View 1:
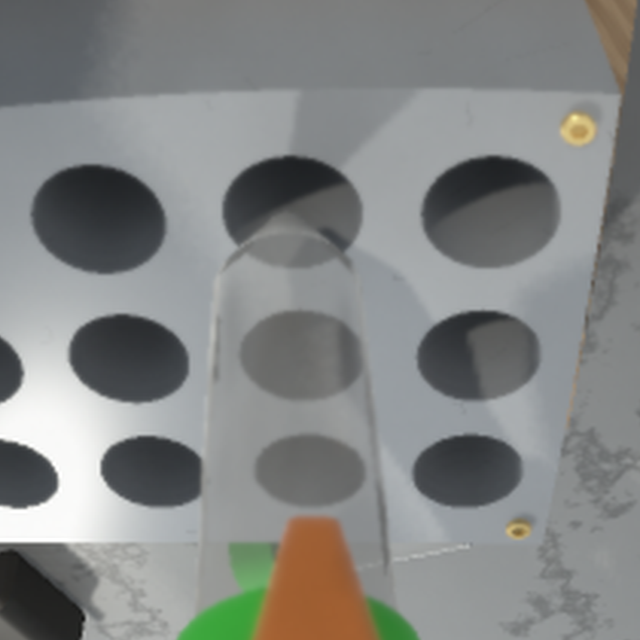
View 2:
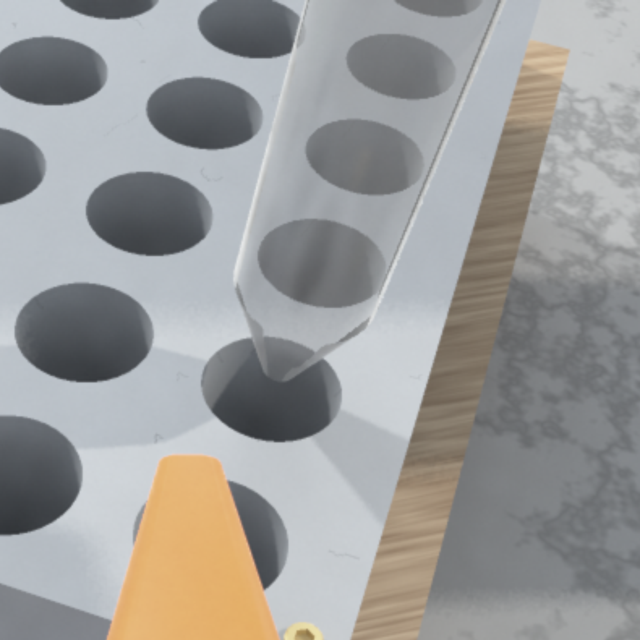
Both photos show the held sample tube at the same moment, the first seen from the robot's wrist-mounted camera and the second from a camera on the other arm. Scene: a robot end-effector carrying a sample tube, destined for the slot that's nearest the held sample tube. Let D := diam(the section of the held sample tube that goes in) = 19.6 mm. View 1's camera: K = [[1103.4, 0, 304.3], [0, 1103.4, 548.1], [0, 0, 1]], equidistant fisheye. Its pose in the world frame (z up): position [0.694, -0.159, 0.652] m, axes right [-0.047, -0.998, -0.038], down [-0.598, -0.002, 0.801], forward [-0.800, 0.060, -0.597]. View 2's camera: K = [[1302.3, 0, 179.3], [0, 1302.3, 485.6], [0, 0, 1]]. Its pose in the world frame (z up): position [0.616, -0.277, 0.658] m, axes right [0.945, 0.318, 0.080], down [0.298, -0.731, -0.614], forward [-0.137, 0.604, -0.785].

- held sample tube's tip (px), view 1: [286, 226]

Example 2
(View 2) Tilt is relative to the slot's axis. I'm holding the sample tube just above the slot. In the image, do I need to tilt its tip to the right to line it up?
Yes

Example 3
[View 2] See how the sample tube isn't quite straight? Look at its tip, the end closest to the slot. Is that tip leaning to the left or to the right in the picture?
Left

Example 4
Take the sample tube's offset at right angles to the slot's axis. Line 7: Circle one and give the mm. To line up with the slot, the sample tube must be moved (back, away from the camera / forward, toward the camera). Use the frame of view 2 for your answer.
Forward, toward the camera, 1 mm
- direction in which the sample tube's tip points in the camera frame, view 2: [-0.14, 0.53, 0.83]
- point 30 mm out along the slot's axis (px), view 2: [303, 229]
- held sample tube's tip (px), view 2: [279, 368]
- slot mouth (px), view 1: [292, 214]
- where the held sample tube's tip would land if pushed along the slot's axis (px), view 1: [287, 212]
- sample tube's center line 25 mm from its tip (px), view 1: [288, 329]

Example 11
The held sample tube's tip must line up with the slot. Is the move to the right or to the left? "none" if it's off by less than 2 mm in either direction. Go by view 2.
none

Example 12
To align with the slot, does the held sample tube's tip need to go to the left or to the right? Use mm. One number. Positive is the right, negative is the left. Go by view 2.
0
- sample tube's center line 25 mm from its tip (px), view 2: [319, 248]
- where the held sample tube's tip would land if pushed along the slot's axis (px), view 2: [275, 385]
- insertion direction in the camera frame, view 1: [0.04, -0.80, 0.60]
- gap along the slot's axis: 4 mm

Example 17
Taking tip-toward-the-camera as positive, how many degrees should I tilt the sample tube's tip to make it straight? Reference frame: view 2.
4.5 degrees

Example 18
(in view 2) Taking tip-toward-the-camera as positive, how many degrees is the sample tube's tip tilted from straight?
-4.5 degrees
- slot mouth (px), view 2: [271, 387]

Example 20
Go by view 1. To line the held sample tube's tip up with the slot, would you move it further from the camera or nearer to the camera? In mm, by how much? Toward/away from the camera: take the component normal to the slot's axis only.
0 mm
